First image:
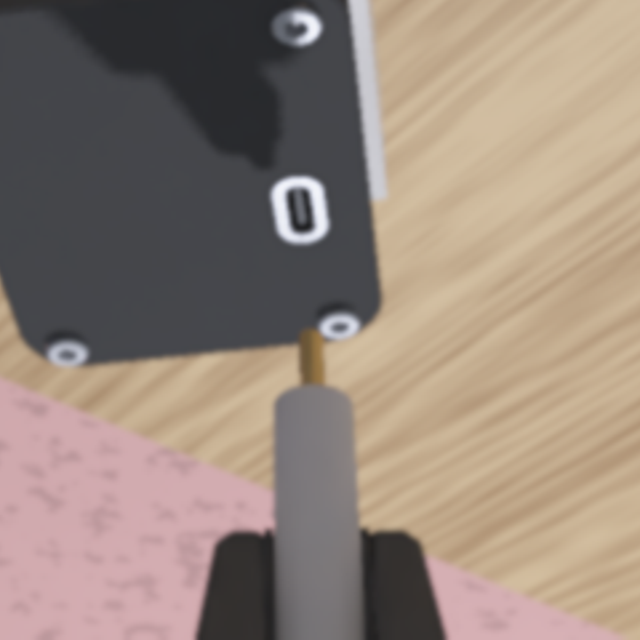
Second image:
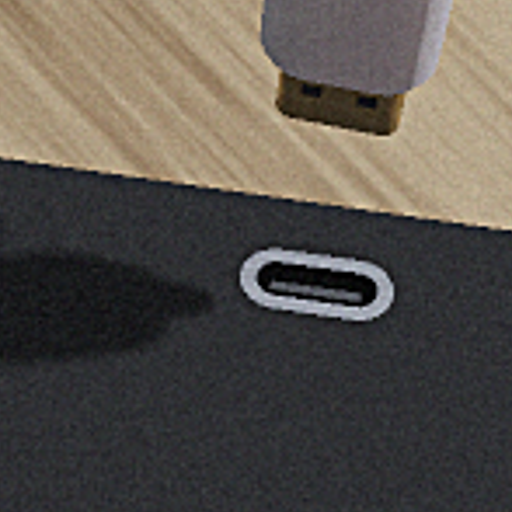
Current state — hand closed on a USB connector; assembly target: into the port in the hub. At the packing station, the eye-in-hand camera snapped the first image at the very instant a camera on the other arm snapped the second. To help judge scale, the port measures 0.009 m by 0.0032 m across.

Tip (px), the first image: (311, 351)
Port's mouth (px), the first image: (300, 210)
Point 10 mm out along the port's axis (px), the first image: (306, 286)
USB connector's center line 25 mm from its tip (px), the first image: (319, 600)
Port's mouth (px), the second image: (316, 284)
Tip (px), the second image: (337, 114)
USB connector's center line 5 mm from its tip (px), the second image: (346, 64)
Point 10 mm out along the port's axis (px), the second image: (333, 195)
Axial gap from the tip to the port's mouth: 18.2 mm
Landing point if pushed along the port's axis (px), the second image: (306, 283)
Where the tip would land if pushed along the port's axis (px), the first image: (299, 206)
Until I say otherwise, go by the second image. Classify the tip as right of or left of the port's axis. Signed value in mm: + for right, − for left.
-0.7
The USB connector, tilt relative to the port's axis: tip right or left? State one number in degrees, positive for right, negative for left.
0.1
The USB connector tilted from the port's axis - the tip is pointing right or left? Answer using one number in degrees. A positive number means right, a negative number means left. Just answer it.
0.1
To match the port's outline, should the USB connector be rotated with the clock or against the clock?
against
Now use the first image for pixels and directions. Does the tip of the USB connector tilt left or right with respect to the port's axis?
Right
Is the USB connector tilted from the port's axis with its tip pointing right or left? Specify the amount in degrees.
Right, 2.8 degrees
